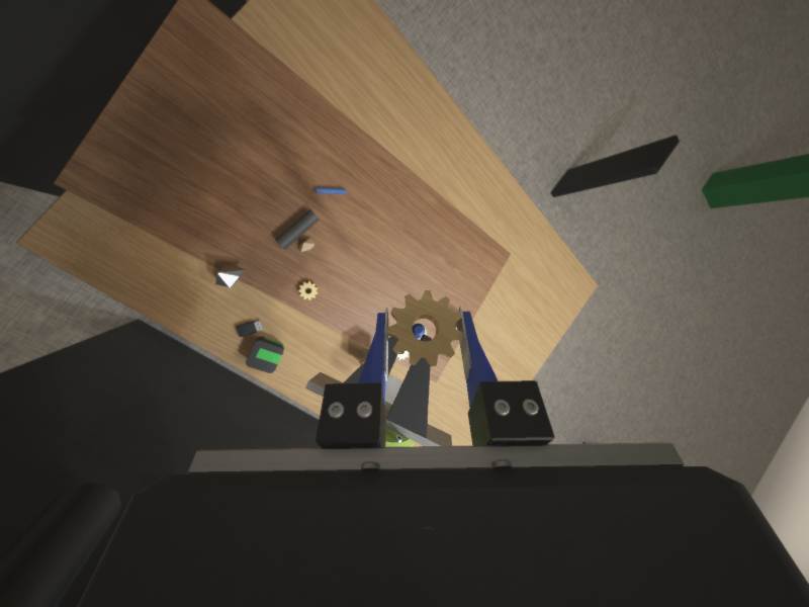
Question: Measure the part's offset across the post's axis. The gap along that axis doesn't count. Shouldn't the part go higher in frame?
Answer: Yes
